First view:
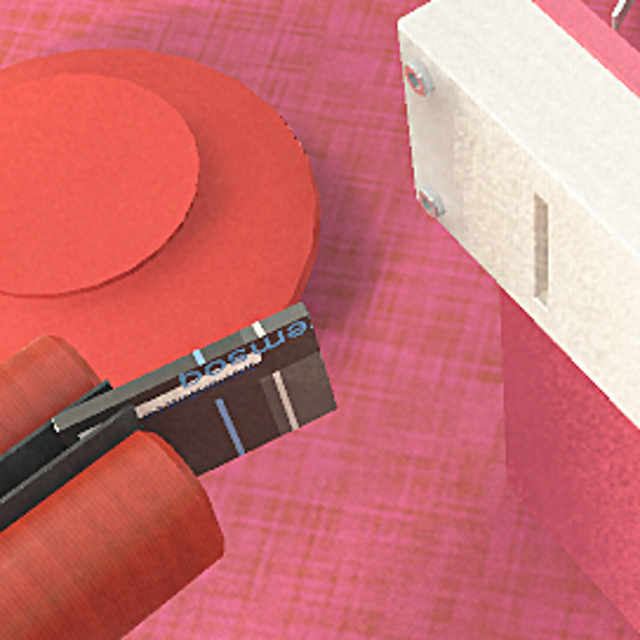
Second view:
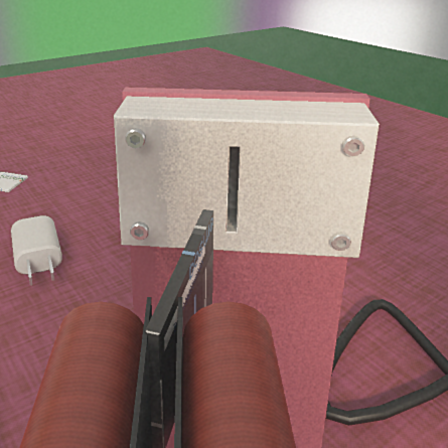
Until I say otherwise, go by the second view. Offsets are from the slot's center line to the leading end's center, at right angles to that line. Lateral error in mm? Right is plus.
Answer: -4.5 mm

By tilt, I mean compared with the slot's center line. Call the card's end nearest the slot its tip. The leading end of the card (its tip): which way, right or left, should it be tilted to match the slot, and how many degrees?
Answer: Left, 10°

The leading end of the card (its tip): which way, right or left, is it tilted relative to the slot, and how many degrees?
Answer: Right, 10°

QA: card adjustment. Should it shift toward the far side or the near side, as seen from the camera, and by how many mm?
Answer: Far side, 1.2 mm

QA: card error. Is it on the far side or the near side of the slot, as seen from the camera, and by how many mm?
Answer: Near side, 1.2 mm

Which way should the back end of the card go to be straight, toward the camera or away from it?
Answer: Toward the camera, by 2°.
